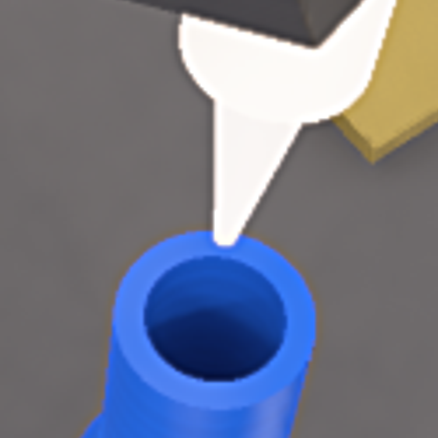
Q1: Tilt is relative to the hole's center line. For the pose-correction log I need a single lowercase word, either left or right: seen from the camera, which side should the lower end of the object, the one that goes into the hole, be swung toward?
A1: right
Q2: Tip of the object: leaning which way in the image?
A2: Left
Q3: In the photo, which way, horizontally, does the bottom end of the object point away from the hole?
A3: Left
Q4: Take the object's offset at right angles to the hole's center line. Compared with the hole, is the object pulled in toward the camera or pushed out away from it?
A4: Pushed out
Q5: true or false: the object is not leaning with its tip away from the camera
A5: true
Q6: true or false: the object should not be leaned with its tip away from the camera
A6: false
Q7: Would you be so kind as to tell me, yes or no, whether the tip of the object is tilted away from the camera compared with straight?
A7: No
